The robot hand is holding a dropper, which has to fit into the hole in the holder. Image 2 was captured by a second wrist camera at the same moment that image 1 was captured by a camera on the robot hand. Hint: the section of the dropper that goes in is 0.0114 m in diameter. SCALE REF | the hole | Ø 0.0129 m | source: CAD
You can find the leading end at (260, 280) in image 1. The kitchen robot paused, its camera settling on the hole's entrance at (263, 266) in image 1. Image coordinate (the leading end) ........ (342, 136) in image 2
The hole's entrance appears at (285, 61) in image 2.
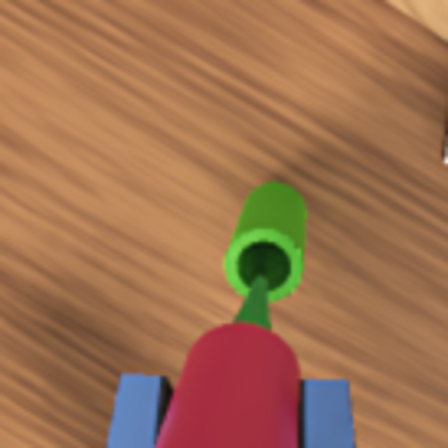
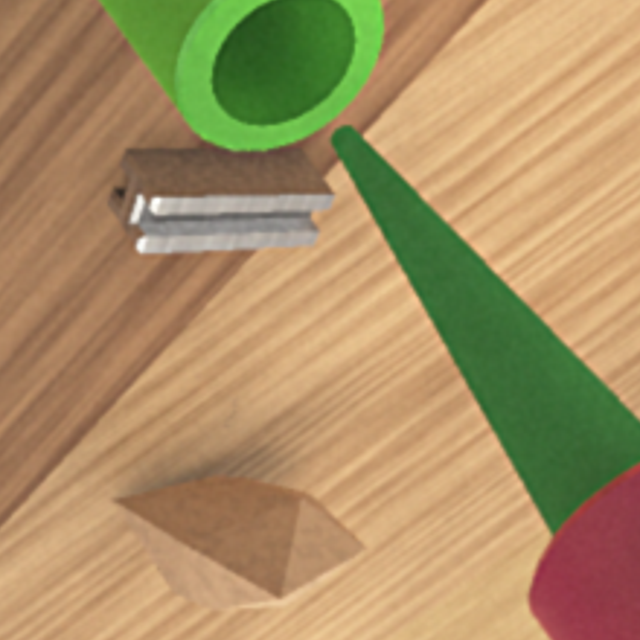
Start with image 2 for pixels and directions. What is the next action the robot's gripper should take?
It's lined up and straight, so guide it straight in.

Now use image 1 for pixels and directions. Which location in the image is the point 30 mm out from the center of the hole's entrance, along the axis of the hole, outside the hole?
(252, 320)

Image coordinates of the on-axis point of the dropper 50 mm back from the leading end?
(238, 397)

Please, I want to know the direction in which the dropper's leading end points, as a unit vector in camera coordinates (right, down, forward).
[0.00, -0.25, 0.97]

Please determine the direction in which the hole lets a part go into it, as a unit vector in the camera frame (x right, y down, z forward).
[0.00, -0.25, 0.97]

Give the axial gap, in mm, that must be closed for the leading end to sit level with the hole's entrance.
9 mm

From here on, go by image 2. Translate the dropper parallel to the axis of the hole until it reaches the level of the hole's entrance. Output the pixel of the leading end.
(286, 61)

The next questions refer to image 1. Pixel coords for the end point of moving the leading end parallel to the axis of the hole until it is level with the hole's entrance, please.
(263, 266)

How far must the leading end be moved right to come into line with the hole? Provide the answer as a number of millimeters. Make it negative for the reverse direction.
0
